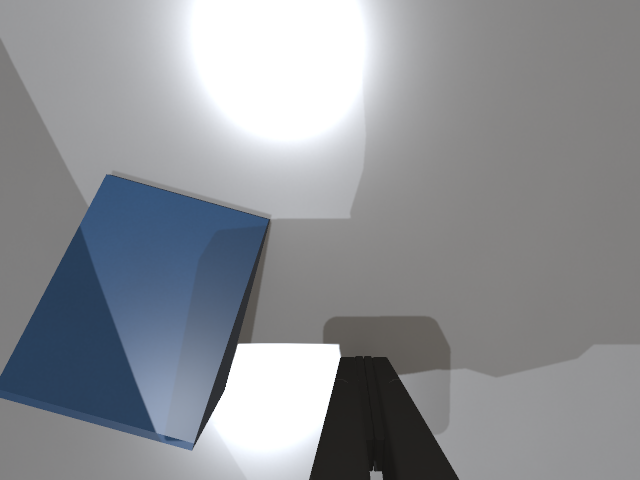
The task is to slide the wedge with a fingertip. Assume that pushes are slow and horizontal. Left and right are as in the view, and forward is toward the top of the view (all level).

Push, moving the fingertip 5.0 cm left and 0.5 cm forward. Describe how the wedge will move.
It slides, and turns clockwise by about 15° (seen from above).
